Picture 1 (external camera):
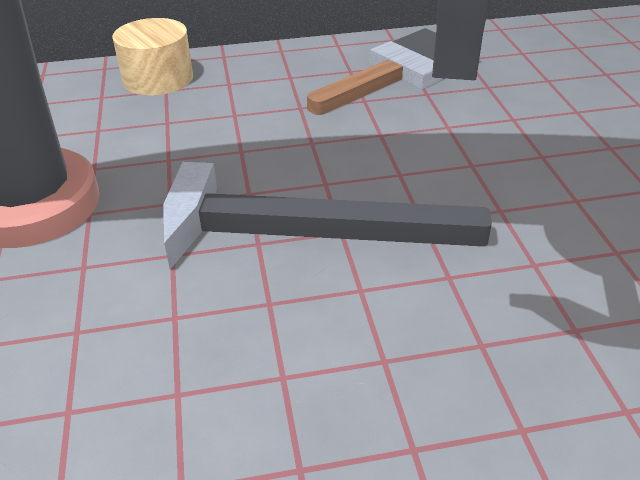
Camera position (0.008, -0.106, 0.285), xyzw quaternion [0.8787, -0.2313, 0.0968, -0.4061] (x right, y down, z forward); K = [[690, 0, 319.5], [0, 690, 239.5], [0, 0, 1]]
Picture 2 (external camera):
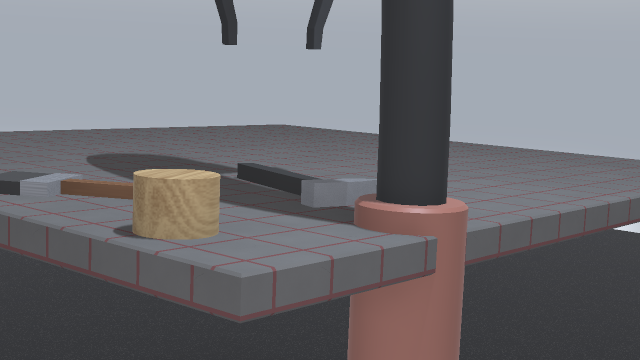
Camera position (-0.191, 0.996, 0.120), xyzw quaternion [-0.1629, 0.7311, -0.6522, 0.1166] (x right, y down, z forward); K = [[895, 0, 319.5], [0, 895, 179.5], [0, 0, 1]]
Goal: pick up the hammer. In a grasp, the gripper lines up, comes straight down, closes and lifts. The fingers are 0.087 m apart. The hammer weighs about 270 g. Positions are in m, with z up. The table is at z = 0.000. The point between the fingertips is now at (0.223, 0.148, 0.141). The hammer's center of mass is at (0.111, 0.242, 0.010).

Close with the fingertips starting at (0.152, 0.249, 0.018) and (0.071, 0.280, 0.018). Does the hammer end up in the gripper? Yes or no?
Yes
